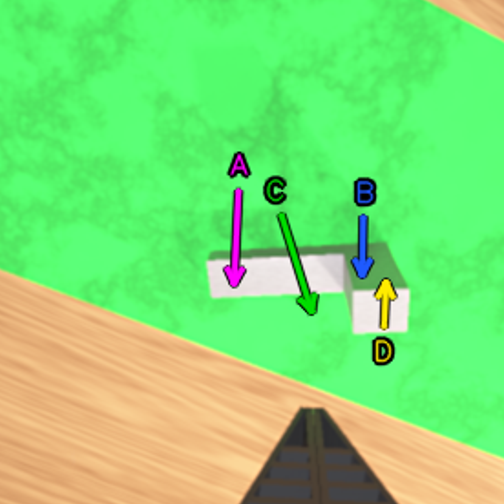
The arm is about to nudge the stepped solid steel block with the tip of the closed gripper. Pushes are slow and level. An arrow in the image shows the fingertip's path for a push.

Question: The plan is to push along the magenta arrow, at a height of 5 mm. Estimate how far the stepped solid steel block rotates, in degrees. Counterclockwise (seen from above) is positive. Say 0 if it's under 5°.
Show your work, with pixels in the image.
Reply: The push goes from (238, 191) to (234, 283).
In the image, it goes mostly down.
The center of mass is at (329, 278). Projected to the push's height, it's at (327, 266).
The push's line passes left of the center of mass.
Pushing down, left of the center of mass, turns it counterclockwise.
Answer: 24
